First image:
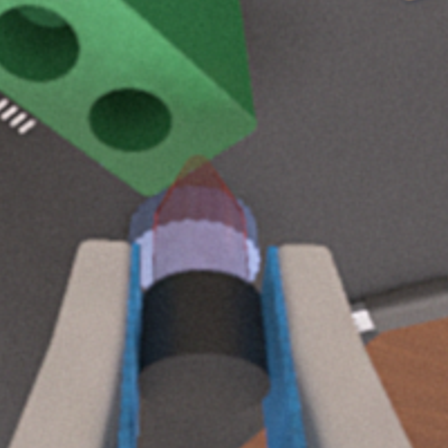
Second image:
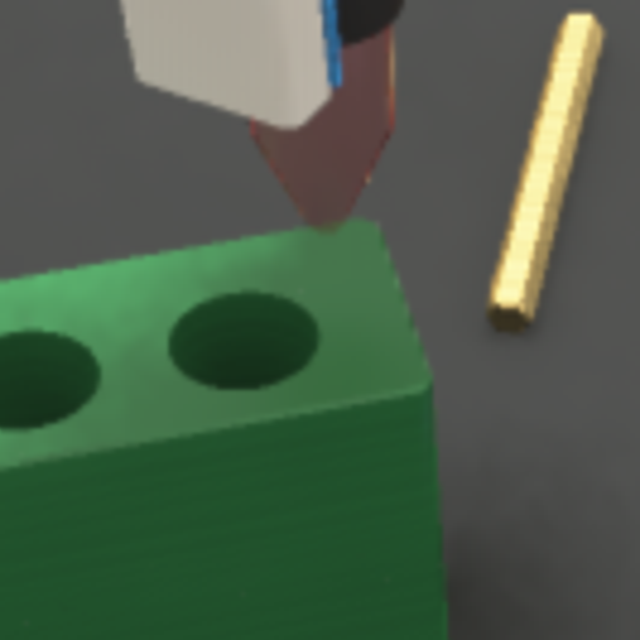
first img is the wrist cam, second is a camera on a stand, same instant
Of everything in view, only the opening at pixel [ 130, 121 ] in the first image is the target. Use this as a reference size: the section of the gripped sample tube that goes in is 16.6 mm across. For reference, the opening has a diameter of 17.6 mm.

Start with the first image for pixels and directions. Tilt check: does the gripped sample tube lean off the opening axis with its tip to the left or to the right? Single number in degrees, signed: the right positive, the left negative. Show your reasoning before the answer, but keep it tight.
Tip at (197, 162)
30 mm back along its center line: (200, 289)
If it were straight, that would be at (201, 286)
The difference has a component of 0.4 px to the left
At about 6.0 px/mm, that's 0.4 / 6.0 = 0.1 mm
Its back end leans asin(0.1 / 30) = 0° that way
Answer: 0

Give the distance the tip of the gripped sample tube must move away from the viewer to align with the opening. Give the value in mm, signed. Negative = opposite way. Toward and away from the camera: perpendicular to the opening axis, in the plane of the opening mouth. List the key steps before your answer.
The first image: tip at (197, 162), opening at (130, 121)
The second image: tip at (325, 222), opening at (243, 340)
Let g be the gap along the axis, d the offset away from the first image's camera, and s the offset to the right in the first image
s ≈ 14.0 mm
In the first image it looks 7.0 mm out along the axis: 0.64 g + 0.76 d - 0.06 s = 7.0
In the second image it looks 12.7 mm out along the axis: 0.77 g - 0.39 d + 0.51 s = 12.7
Solving: g = 8.7 mm, d = 3.0 mm
Answer: -3.0

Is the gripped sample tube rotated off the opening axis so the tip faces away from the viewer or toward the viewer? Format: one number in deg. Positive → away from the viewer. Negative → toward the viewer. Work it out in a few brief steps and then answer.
Tip at (197, 162)
30 mm back along its center line: (200, 289)
If it were straight, that would be at (201, 286)
The difference has a component of 4.0 px away from the viewer
At about 3.63 px/mm, that's 4.0 / 3.63 = 1.1 mm
Its back end leans asin(1.1 / 30) = 2° that way, so its tip points toward the viewer
Answer: -2
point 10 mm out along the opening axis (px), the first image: (127, 154)
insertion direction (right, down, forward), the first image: [0.04, -0.66, 0.75]
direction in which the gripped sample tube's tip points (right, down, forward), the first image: [0.04, -0.68, 0.73]
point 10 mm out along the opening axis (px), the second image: (237, 273)
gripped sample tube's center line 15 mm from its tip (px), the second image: (321, 121)
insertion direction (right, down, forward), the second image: [0.08, 0.82, 0.57]
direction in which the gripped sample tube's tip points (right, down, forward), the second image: [0.05, 0.81, 0.58]
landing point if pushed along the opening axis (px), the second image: (330, 280)
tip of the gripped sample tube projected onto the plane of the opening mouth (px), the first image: (196, 133)
